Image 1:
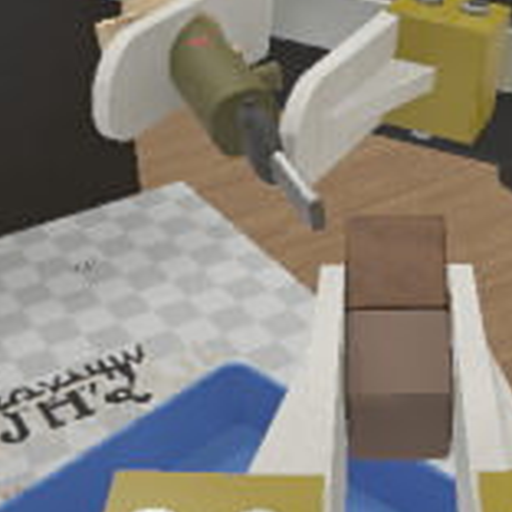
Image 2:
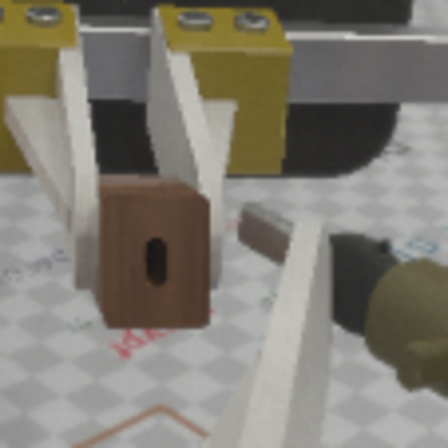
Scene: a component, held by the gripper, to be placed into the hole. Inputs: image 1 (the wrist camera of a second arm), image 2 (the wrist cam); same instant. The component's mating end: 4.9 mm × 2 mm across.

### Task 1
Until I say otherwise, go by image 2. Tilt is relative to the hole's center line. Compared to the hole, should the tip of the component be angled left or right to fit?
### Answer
Right.

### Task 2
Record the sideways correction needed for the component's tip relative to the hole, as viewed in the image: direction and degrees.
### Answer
Right, 26.3°

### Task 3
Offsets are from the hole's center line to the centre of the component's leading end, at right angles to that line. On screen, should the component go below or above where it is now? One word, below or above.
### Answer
below

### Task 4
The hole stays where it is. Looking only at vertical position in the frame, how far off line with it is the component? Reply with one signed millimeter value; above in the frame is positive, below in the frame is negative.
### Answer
+4.4 mm

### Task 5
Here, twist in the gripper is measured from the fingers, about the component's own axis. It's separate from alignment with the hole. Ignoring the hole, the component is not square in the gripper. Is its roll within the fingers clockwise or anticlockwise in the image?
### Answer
Clockwise

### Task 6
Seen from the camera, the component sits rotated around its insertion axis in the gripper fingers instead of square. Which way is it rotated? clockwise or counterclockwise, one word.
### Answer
clockwise

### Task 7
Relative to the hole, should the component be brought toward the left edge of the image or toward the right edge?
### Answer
It should be brought toward the left edge.

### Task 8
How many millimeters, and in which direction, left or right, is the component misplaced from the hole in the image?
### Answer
9.2 mm, right

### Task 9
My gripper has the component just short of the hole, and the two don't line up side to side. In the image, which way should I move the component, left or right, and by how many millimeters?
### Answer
Left, 9.2 mm

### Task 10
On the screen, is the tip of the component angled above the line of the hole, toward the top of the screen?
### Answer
Yes

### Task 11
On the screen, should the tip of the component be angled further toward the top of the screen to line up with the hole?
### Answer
No
